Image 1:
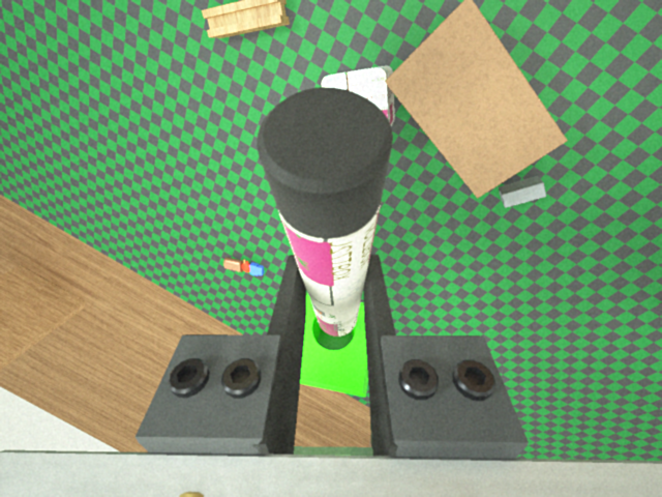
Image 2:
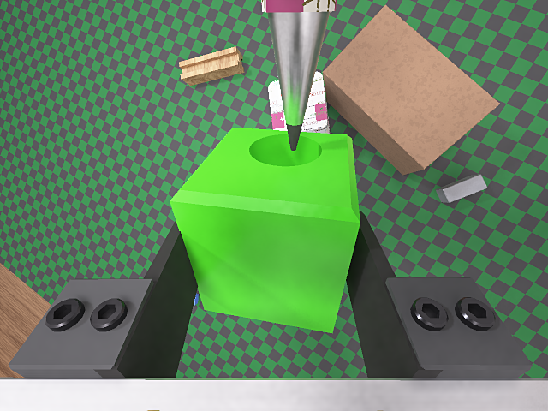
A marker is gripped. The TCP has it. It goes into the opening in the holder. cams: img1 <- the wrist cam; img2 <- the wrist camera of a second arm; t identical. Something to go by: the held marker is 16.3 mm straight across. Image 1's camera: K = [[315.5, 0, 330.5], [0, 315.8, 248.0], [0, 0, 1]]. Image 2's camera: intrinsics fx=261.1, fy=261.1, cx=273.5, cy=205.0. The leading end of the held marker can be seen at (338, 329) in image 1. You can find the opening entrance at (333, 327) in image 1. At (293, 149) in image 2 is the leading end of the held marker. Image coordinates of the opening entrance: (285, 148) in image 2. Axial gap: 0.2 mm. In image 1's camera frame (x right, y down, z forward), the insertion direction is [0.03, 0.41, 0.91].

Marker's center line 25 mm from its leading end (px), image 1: (337, 319)
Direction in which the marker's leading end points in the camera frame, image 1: [0.03, 0.41, 0.91]
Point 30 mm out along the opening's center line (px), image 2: (287, 30)
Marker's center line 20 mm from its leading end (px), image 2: (296, 77)
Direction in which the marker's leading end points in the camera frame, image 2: [0.01, 0.79, 0.61]
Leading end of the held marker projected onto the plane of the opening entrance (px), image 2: (293, 150)
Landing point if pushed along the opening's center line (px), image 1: (338, 329)
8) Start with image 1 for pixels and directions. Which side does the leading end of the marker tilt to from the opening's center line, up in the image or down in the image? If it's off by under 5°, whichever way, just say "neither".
neither
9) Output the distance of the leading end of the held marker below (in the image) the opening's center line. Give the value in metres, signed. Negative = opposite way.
0.0010
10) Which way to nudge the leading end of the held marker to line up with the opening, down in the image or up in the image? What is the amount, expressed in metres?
0.0010 m up
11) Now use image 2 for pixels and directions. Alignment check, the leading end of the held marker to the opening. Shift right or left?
Left
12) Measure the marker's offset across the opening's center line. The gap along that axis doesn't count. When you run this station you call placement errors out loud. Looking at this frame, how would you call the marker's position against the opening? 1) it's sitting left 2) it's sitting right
2
